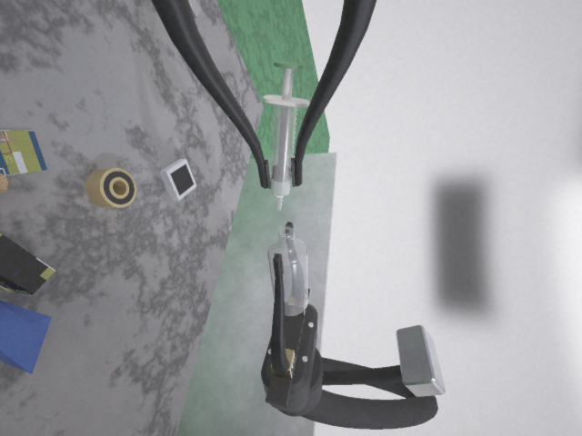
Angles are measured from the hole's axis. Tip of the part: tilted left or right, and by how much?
Left by 8°

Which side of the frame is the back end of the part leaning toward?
Right

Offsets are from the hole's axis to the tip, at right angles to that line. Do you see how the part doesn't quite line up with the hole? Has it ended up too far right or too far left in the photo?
It's ended up too far left.

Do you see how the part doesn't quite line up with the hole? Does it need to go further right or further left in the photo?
It needs to go further right.
